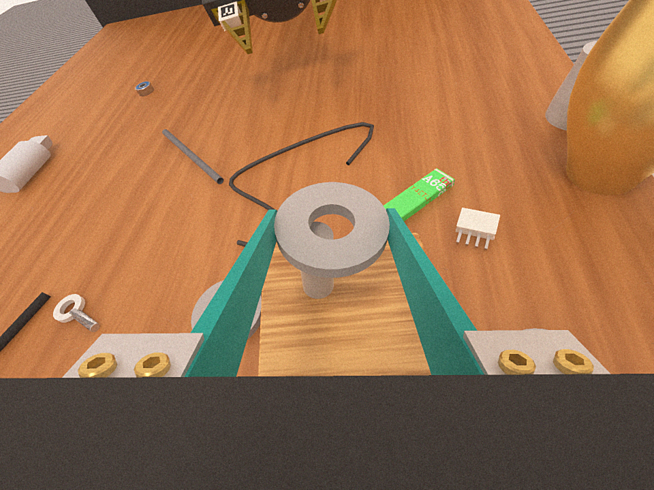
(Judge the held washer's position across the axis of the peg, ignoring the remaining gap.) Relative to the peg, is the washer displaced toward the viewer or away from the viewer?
Toward the viewer
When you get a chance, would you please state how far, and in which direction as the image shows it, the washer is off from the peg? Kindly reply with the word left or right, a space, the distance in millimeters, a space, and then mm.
right 6.8 mm
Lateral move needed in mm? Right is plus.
-6.8 mm
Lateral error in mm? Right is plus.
6.8 mm
